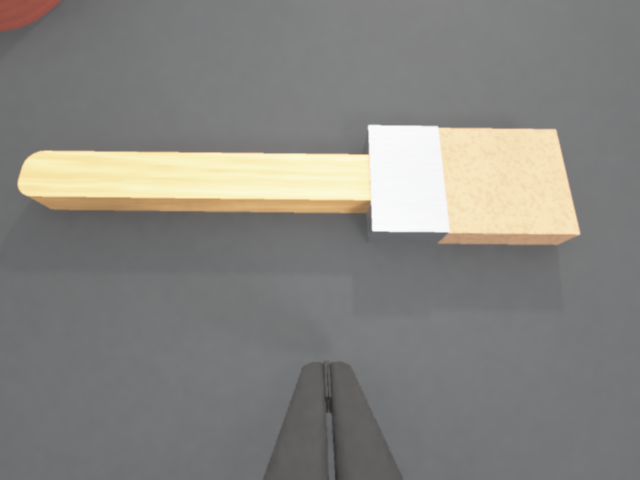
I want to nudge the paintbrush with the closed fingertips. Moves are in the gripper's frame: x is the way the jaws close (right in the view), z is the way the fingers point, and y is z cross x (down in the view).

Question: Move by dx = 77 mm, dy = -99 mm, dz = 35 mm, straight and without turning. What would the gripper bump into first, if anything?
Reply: Nothing
